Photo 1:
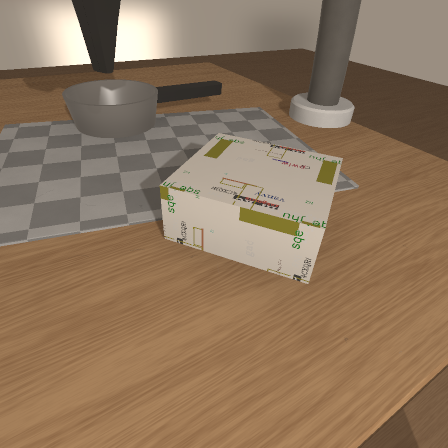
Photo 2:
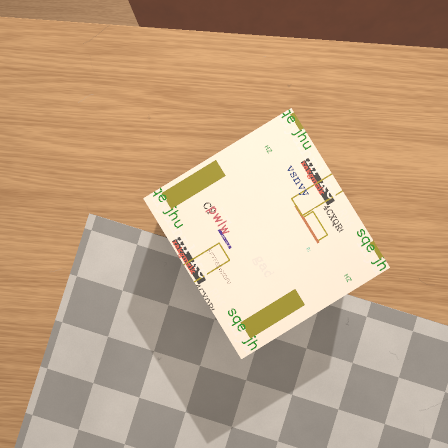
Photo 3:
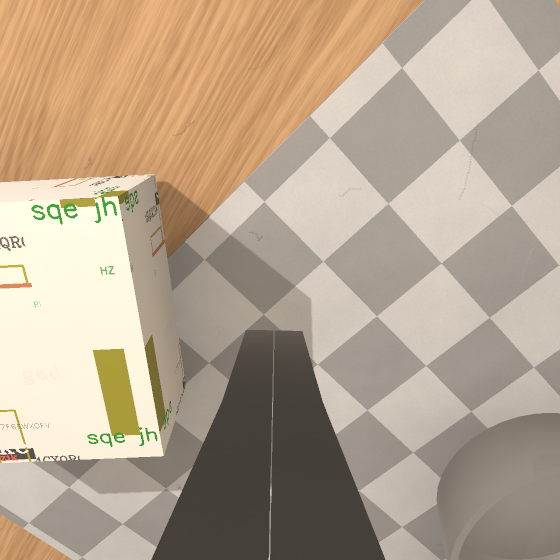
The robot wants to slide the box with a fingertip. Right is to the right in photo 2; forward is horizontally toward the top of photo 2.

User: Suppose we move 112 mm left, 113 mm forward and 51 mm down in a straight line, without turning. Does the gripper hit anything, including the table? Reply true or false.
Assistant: false
